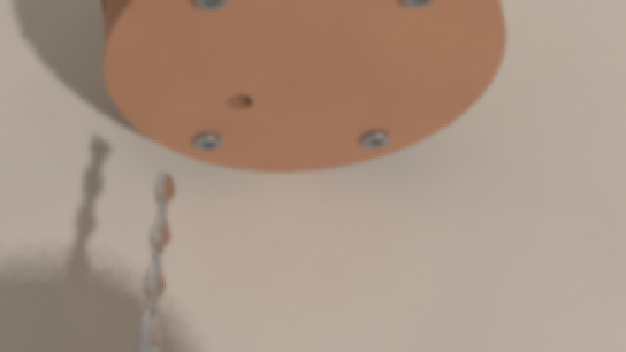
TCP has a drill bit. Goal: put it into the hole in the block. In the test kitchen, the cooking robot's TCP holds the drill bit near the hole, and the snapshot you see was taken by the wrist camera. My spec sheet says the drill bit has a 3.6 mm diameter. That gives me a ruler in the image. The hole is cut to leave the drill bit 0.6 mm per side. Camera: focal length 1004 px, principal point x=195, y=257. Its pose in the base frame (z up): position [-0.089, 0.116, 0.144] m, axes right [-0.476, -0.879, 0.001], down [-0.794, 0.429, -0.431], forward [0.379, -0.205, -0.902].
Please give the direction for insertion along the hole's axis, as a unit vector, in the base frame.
[0.89, -0.46, 0.00]

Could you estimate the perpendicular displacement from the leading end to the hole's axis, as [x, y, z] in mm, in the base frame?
[-6.0, -11.5, 0.8]

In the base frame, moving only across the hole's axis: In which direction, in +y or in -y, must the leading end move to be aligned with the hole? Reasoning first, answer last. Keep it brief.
Move right ≈ 13.0 mm, along [-0.46, -0.89, 0.02]
Move away from the camera ≈ -0.6 mm, along [-0.01, -0.02, -1.00]
y: 13.0 × -0.89 + -0.6 × -0.02 = -11.6 mm
So: -y

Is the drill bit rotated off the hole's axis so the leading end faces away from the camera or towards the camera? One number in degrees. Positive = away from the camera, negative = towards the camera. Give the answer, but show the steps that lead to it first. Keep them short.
If it were straight, the drill bit would be seen about 60° from end-on
It's seen about 56° from end-on
Its rear end leans 60 - 56 = 4° towards the camera, so its leading end points away from the camera
So: +4

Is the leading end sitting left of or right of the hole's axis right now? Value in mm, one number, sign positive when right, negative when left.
-13.0

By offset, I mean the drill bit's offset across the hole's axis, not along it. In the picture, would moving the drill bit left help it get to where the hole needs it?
No

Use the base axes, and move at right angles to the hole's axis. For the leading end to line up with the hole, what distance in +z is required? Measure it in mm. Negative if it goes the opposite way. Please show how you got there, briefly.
Move right ≈ 13.0 mm, along [-0.46, -0.89, 0.02]
Move away from the camera ≈ -0.6 mm, along [-0.01, -0.02, -1.00]
z: 13.0 × 0.02 + -0.6 × -1.0 = 0.9 mm
So: +0.9

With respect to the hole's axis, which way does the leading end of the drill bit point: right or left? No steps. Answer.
right

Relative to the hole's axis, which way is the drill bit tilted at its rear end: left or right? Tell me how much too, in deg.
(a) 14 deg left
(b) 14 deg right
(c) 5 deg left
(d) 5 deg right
c

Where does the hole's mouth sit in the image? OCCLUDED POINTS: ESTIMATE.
x=239, y=102

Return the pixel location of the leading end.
x=166, y=176

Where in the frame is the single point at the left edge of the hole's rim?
x=225, y=102

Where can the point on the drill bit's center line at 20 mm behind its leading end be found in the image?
x=155, y=279

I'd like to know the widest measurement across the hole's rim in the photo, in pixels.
27

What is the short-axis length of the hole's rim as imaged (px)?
15

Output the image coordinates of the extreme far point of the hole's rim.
x=239, y=110

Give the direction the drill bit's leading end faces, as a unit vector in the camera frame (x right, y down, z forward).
[0.08, -0.87, 0.49]

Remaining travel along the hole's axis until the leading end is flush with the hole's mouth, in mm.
14.5 mm

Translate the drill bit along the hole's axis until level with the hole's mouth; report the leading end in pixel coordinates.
x=166, y=106

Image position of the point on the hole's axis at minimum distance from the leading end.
x=242, y=173
